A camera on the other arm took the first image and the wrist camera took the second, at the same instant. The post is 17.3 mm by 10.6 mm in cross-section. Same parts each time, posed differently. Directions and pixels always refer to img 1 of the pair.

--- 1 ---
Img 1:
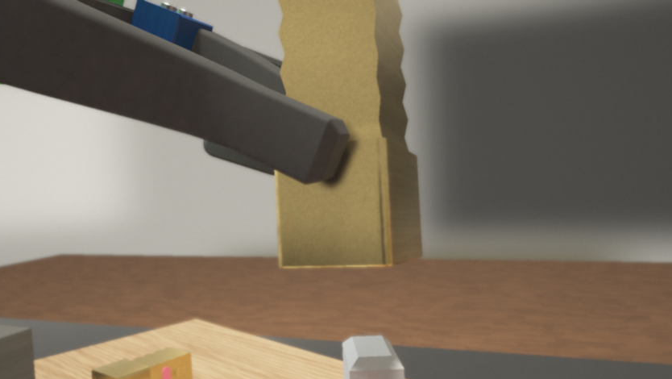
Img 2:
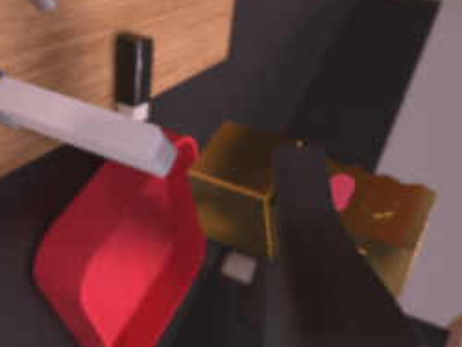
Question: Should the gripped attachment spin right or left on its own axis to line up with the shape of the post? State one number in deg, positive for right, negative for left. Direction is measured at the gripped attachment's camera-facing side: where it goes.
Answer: +24
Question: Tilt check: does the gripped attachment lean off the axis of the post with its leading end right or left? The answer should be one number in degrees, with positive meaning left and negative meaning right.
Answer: -1
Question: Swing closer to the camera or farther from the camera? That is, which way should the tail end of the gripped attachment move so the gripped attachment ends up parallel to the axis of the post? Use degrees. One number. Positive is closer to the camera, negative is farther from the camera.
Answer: +6
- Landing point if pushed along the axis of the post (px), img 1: (358, 345)

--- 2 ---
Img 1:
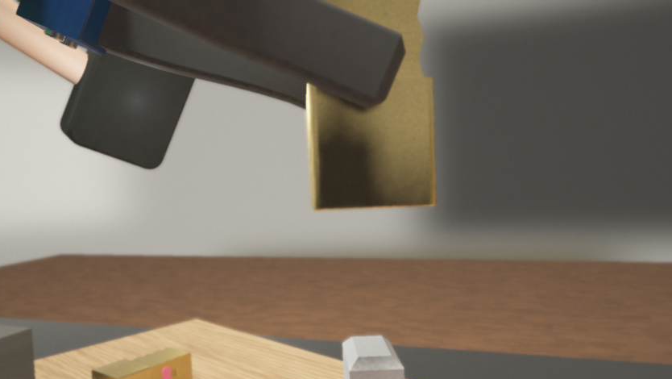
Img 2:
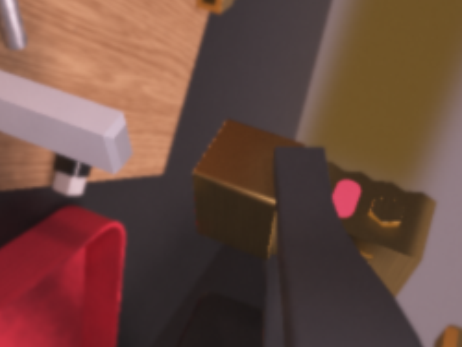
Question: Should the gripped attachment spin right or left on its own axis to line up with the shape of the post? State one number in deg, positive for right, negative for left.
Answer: 0
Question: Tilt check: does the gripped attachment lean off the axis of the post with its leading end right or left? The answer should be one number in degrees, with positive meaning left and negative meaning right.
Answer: 0
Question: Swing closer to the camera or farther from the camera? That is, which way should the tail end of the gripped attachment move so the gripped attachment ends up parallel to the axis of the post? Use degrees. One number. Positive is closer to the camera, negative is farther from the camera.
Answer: 0
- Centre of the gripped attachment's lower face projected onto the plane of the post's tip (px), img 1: (370, 345)
